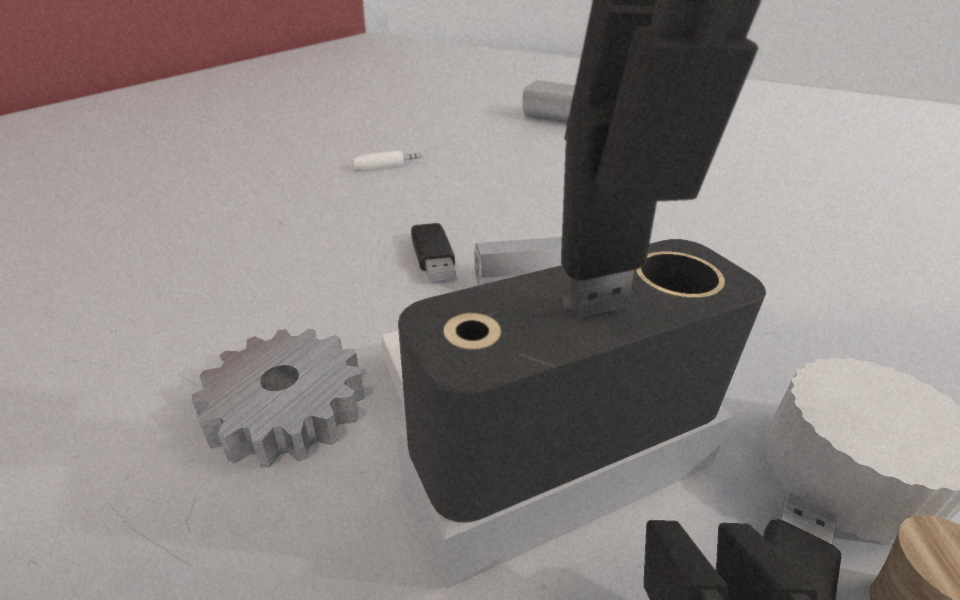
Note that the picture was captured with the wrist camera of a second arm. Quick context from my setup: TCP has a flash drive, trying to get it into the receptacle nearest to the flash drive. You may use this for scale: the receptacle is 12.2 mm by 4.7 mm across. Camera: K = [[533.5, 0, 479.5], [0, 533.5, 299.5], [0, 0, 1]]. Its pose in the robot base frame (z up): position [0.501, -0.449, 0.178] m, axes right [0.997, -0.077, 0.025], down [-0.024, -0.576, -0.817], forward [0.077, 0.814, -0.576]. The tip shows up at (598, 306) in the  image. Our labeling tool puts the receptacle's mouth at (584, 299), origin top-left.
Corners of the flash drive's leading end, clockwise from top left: (568, 305), (619, 294), (628, 307), (576, 319)
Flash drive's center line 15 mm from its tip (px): (604, 251)
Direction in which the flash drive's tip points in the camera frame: [0.07, 0.74, 0.67]
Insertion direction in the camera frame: [-0.02, 0.82, 0.58]
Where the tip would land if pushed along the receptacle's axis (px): (597, 310)

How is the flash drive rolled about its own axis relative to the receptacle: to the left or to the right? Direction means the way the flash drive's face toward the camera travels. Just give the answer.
Left

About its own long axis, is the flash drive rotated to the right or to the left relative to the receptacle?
Left

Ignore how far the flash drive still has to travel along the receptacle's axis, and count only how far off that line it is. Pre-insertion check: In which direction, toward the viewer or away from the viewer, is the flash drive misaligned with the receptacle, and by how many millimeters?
Toward the viewer, 3.4 mm

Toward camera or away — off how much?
3.4 mm toward the camera.

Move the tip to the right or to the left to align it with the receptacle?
Left

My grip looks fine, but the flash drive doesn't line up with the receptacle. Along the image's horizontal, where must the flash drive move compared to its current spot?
To the left of it.

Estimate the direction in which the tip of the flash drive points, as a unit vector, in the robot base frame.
[0.10, 0.12, -0.99]

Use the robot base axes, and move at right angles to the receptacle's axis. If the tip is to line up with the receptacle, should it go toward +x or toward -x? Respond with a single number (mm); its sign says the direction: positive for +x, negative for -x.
-1.9

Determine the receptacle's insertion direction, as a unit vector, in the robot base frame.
[0.00, 0.00, -1.00]

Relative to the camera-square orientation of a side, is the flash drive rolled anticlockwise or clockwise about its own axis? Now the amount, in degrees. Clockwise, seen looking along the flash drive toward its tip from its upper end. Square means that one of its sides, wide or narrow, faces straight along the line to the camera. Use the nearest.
26.7° anticlockwise

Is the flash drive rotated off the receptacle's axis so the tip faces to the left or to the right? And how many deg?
3.4° right

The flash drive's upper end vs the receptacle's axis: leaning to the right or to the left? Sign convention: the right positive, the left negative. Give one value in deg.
-3.4

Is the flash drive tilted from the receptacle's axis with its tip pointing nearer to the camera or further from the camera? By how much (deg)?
8.4° further
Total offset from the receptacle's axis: 4.7 mm
